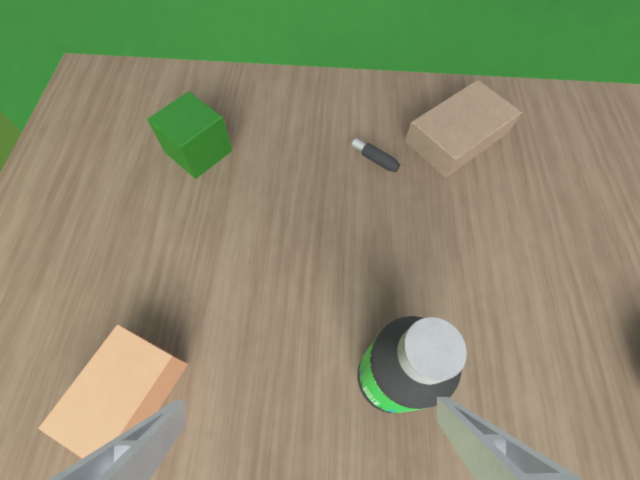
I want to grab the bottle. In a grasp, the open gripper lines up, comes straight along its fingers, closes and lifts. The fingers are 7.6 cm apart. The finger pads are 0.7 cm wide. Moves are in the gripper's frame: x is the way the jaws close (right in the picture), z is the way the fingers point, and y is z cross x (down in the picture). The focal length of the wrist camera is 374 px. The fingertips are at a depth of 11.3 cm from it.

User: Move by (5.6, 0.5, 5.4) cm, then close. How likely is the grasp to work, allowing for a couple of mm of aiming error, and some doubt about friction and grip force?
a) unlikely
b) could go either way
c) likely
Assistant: b

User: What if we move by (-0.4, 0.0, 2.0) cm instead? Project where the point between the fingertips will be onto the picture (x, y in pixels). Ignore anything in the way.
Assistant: (299, 386)

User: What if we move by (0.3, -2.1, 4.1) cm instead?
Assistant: (319, 317)
